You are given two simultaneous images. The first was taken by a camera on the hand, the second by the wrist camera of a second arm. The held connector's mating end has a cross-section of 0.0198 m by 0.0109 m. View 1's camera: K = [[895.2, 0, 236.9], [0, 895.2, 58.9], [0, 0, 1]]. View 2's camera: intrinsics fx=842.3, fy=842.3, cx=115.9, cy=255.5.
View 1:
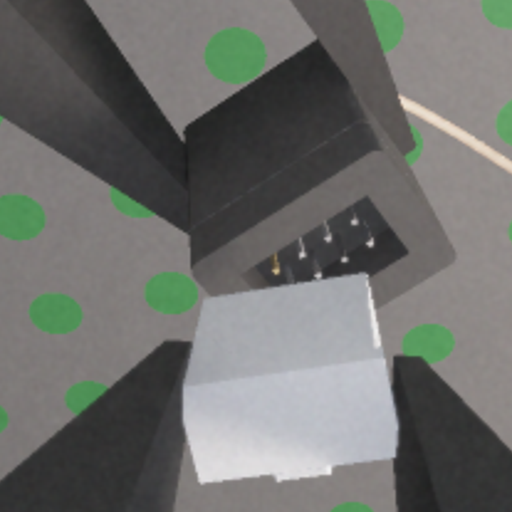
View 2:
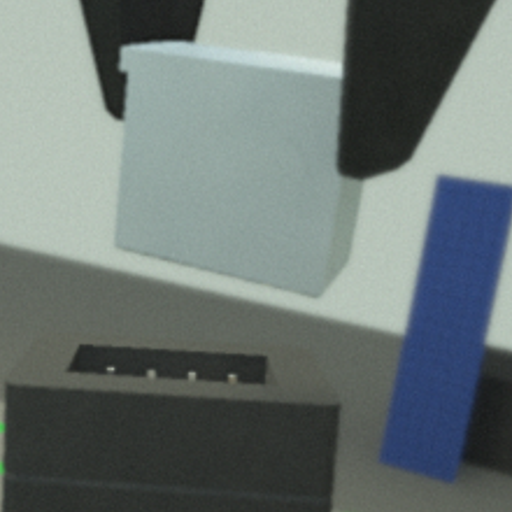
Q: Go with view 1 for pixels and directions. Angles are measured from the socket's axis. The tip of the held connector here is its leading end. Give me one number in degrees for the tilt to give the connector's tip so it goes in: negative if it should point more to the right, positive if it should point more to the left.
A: +7°
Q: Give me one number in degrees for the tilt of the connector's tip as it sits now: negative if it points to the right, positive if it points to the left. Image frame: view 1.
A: -7°
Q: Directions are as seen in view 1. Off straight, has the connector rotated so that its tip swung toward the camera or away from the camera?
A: Away from the camera
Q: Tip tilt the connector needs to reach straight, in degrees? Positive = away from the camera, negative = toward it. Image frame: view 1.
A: -10°
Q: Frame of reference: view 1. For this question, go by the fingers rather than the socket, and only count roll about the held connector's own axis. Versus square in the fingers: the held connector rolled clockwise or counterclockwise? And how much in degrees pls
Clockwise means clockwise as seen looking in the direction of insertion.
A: 14° counterclockwise
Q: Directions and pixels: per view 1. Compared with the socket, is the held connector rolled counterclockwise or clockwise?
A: Clockwise
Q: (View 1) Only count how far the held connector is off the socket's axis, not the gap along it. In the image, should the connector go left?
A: No
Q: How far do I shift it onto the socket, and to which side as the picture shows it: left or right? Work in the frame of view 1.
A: 5.8 mm to the right
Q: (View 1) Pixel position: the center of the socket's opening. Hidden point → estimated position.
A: (325, 264)
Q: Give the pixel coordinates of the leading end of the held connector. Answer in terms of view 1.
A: (293, 324)
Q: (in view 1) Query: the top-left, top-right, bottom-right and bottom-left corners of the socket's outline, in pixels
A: (239, 275), (367, 195), (410, 253), (285, 328)
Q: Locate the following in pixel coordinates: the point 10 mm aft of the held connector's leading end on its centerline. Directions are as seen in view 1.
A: (291, 373)
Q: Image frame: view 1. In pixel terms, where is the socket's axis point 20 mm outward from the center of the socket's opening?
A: (355, 367)
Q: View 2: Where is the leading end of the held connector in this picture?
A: (231, 257)
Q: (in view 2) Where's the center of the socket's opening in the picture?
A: (172, 363)
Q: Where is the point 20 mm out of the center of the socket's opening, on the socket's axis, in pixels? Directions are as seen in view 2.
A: (182, 163)
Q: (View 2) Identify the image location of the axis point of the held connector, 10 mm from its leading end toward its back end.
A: (246, 154)
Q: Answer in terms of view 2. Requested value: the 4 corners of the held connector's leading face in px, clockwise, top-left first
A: (113, 248), (160, 222), (348, 265), (319, 300)
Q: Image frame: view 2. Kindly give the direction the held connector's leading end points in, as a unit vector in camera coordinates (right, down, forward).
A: [-0.08, 0.94, 0.34]
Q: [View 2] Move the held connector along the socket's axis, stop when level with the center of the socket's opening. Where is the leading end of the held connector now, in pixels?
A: (224, 374)
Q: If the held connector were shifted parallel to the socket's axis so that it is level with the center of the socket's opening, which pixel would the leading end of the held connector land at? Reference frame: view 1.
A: (281, 268)
